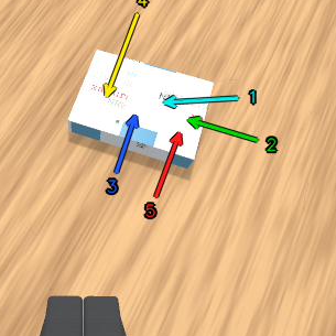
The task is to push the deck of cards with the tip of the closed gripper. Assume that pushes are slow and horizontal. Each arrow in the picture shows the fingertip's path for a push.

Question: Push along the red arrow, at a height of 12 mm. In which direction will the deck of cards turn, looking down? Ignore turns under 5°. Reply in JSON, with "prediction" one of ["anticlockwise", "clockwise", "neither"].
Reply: {"prediction": "anticlockwise"}

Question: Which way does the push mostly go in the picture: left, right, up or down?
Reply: up

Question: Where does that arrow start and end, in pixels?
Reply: From [156, 196] to [179, 134]
